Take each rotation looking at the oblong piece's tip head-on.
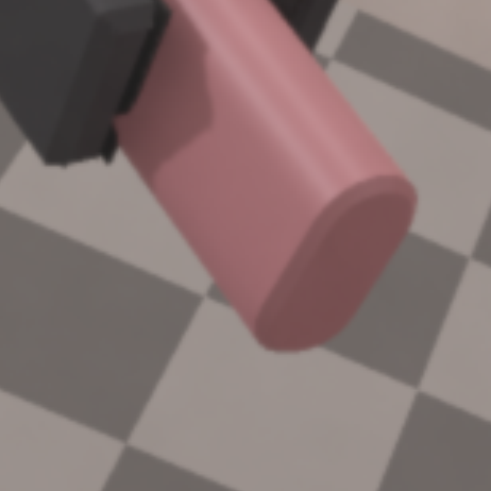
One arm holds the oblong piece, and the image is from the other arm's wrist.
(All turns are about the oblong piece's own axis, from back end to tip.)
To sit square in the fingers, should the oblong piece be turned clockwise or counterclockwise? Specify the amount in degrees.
Counterclockwise, 15 degrees
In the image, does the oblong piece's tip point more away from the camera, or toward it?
Toward
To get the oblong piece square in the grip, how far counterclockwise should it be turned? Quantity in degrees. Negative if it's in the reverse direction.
+15
